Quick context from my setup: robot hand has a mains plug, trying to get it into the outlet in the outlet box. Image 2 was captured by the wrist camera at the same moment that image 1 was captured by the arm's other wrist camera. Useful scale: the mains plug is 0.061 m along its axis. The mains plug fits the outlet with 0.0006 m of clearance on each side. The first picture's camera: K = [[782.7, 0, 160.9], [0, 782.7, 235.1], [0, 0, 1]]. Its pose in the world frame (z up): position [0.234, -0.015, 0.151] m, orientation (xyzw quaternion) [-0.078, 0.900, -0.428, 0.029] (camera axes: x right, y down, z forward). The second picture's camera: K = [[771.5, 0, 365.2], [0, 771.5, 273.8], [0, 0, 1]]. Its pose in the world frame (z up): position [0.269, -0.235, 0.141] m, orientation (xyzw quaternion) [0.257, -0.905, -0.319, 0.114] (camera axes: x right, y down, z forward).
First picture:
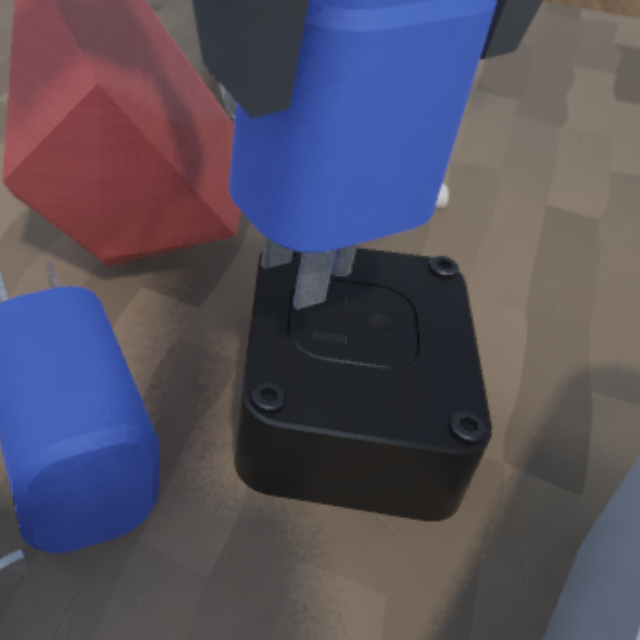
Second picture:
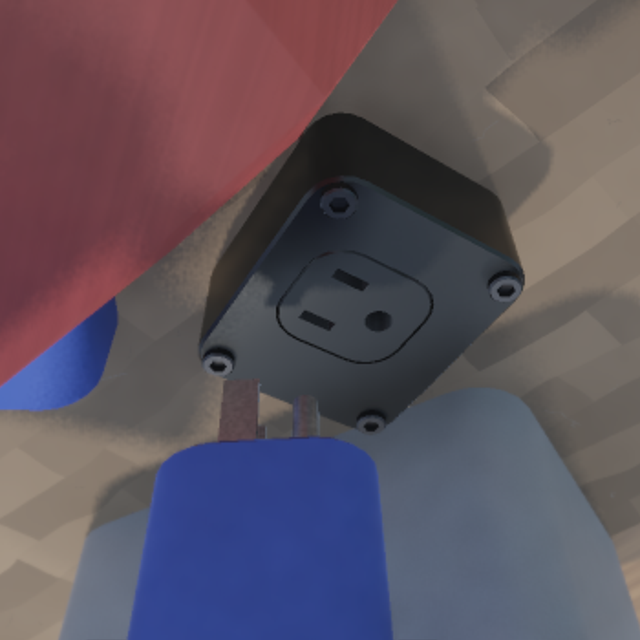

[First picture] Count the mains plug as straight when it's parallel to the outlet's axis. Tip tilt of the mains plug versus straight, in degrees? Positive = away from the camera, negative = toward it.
-2°
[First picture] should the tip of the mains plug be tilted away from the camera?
yes
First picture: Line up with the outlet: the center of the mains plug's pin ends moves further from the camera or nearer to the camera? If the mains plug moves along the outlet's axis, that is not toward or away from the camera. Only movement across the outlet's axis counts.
further
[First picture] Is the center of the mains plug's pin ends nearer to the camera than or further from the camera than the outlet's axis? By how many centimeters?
1.28 cm nearer
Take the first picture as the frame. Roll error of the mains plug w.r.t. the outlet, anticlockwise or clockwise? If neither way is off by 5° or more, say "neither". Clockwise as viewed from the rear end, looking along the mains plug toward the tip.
anticlockwise
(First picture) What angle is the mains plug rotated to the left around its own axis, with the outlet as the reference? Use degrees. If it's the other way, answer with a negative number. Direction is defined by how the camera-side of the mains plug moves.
-33
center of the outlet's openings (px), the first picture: (352, 320)
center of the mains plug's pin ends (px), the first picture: (313, 277)
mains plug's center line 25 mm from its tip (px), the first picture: (334, 173)
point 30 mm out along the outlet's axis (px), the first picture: (377, 215)
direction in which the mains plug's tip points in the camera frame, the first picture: [-0.03, 0.79, 0.61]
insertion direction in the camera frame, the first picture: [-0.01, 0.77, 0.63]
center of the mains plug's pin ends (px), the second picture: (273, 403)
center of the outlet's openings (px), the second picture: (354, 310)
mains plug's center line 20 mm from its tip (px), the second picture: (270, 494)
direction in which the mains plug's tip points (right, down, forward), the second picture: [-0.06, -0.62, 0.78]
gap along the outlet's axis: 2.12 cm
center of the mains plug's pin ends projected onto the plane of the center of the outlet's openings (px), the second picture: (278, 324)
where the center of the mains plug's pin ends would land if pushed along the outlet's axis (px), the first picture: (300, 350)
